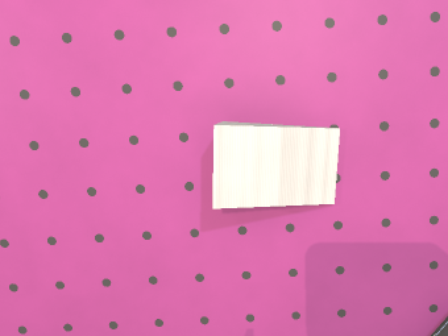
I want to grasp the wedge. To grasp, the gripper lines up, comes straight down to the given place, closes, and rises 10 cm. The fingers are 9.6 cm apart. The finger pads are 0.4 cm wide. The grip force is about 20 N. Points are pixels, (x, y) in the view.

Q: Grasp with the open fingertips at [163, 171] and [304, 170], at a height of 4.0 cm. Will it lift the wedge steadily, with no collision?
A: No
